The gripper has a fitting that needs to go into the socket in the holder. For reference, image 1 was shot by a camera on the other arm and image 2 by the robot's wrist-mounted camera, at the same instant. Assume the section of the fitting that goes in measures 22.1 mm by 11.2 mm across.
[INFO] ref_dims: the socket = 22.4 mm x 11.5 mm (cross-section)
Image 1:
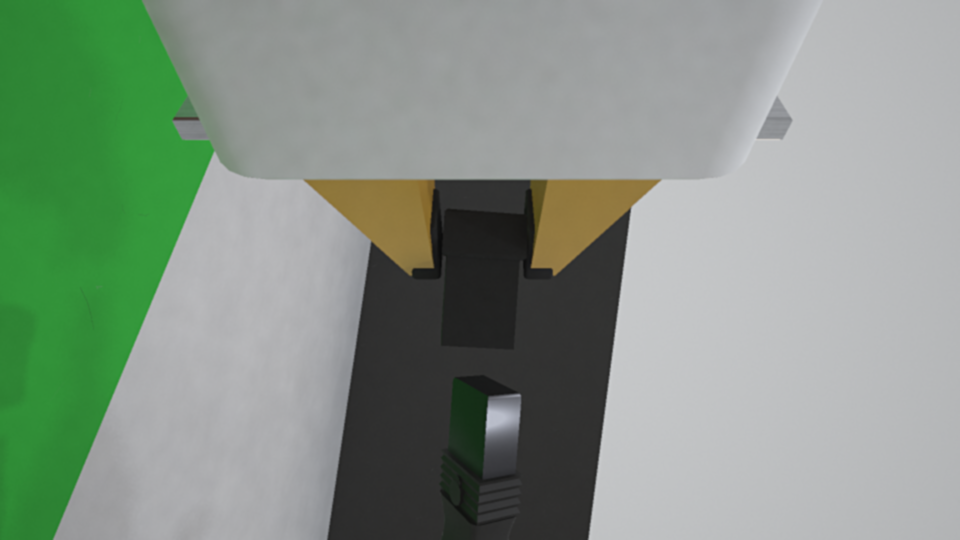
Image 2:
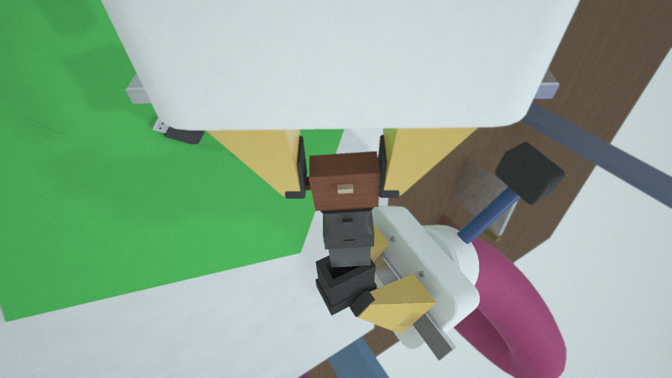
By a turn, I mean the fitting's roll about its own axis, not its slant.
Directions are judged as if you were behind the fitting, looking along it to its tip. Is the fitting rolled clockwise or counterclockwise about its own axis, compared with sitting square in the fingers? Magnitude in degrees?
2.0° counterclockwise
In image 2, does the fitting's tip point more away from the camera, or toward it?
away
